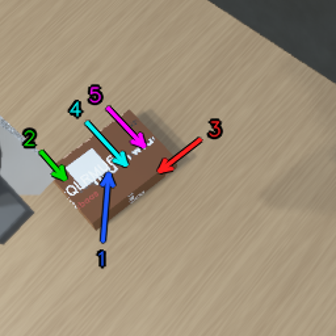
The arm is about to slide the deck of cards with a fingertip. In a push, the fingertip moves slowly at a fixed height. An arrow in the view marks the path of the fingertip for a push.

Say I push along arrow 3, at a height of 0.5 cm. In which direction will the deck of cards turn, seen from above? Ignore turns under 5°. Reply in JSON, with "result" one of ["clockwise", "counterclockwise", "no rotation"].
{"result": "clockwise"}

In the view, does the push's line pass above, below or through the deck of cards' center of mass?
Below it

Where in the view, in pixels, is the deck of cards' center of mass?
[112, 168]

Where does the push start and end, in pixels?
From [199, 139] to [160, 170]
